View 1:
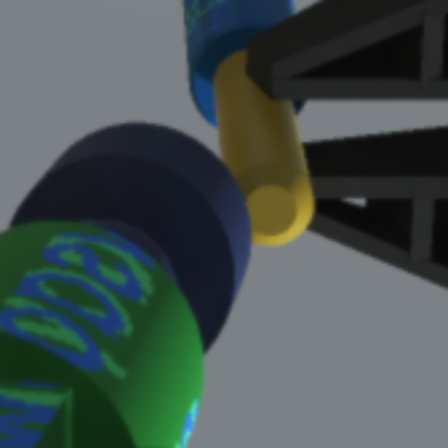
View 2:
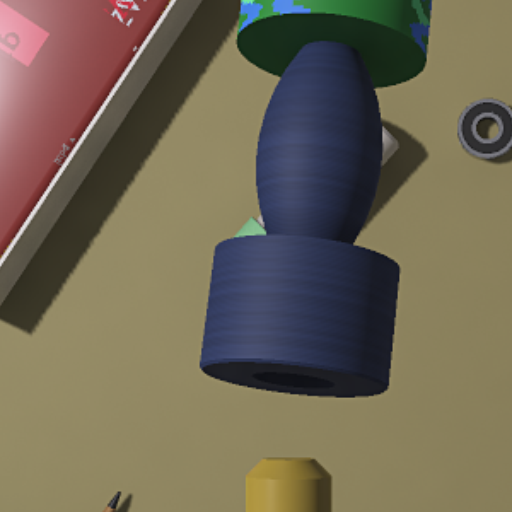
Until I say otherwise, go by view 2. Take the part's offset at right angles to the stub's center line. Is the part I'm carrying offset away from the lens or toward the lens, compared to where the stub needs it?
It's offset away from the lens.
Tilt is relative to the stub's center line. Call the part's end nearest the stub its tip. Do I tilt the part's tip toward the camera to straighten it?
No.
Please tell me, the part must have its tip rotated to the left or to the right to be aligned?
To the right.
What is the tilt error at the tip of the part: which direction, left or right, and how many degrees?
Left, 6°
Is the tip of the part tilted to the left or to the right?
The tip is tilted to the left.
